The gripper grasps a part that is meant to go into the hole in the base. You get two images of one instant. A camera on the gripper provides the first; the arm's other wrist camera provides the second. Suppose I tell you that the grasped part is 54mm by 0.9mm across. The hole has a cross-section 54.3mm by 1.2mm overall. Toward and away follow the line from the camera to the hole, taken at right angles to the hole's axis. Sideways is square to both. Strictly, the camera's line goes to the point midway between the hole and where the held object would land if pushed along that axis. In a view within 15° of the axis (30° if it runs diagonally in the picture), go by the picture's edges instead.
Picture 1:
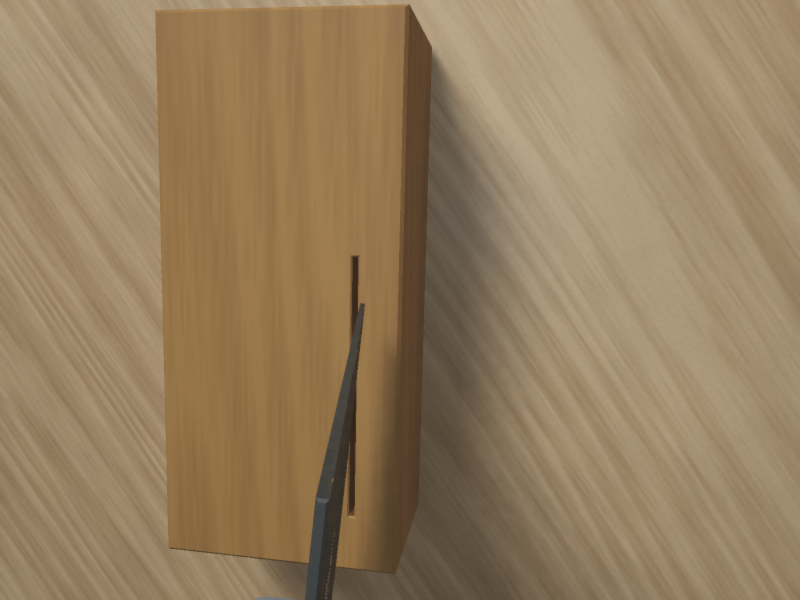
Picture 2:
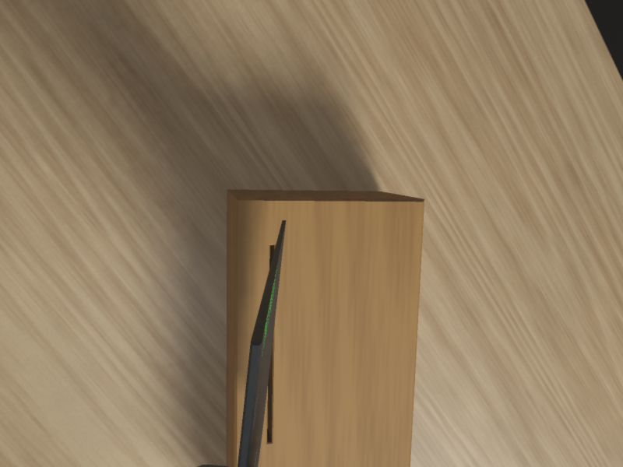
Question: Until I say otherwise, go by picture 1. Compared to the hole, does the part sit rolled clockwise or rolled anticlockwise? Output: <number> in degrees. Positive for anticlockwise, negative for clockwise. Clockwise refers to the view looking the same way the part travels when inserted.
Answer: -5
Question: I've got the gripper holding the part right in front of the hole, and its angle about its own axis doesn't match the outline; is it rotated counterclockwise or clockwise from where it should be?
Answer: It's rotated 5° clockwise from where it should be.
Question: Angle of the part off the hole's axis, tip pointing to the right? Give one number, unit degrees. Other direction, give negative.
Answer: -11
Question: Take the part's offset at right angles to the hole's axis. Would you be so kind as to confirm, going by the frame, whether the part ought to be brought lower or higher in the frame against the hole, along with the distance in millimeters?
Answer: Higher, 7.7 mm
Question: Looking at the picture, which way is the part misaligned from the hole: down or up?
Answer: Down
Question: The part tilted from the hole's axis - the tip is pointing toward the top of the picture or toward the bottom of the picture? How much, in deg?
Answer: 0°
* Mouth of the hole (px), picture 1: (353, 390)
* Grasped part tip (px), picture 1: (347, 440)
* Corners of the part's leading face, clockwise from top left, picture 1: (359, 310), (364, 310), (336, 564), (331, 563)
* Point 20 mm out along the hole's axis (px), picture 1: (326, 420)
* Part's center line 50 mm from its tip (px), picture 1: (326, 582)
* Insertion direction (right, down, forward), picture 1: [0.17, -0.13, 0.98]
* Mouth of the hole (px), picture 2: (270, 346)
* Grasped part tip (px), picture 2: (272, 327)
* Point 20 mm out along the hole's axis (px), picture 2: (283, 376)
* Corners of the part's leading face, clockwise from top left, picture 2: (281, 225), (285, 226), (263, 424), (259, 424)
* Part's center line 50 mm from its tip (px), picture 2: (256, 430)
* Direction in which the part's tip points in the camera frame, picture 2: [-0.02, -0.14, 0.99]
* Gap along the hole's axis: 8.0 mm
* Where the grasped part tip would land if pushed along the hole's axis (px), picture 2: (267, 318)
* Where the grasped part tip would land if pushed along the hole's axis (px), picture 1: (356, 427)
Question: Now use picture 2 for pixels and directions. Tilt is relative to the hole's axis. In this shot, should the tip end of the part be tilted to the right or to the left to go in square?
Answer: It should be tilted to the left.
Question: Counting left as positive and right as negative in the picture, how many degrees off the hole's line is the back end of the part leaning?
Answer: 10°
